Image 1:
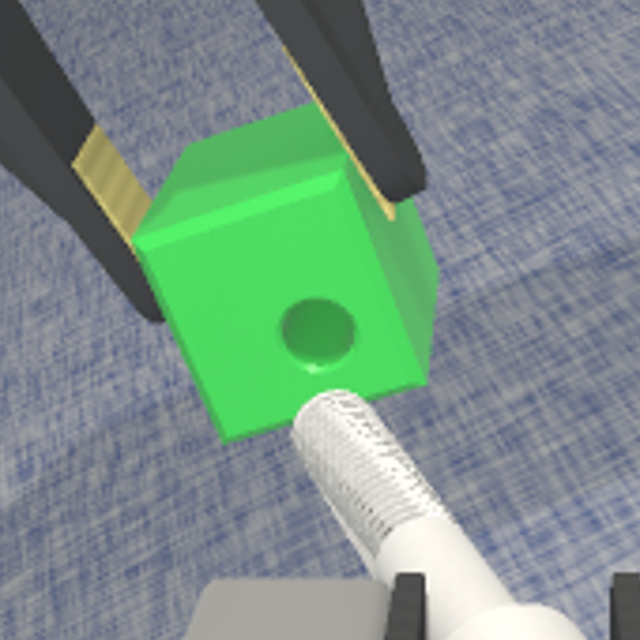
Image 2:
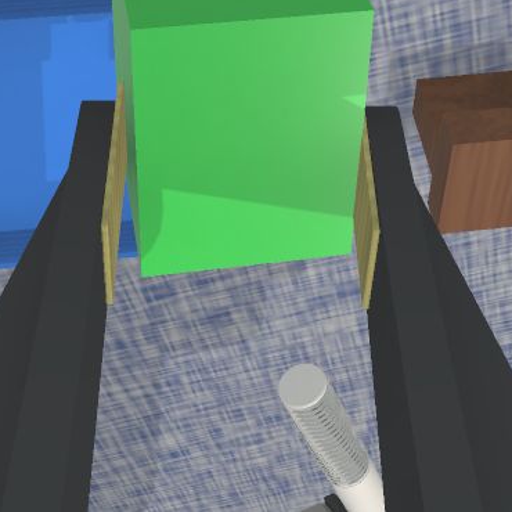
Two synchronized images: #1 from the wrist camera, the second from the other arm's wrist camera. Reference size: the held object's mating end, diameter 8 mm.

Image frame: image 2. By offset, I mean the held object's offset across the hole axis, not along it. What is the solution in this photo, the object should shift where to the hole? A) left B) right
A
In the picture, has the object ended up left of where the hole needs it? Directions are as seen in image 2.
No
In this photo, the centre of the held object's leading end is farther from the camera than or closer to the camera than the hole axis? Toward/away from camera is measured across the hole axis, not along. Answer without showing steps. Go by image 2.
closer
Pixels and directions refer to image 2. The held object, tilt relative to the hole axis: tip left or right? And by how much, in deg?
left, 20 degrees
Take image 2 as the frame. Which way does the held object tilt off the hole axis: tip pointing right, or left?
left
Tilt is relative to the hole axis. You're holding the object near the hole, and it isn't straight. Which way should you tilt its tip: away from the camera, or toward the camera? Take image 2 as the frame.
away
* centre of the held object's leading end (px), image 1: (332, 427)
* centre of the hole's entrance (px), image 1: (317, 335)
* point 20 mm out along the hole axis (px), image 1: (296, 417)
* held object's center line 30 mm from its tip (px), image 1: (442, 590)
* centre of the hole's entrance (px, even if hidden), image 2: (249, 181)
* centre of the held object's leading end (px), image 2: (301, 384)
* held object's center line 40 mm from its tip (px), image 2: (370, 505)
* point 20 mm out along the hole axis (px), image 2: (247, 288)
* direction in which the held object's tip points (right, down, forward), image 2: [-0.33, -0.66, -0.68]
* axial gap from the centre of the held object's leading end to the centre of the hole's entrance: 36 mm
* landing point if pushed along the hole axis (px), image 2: (314, 200)
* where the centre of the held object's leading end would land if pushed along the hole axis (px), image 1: (365, 275)
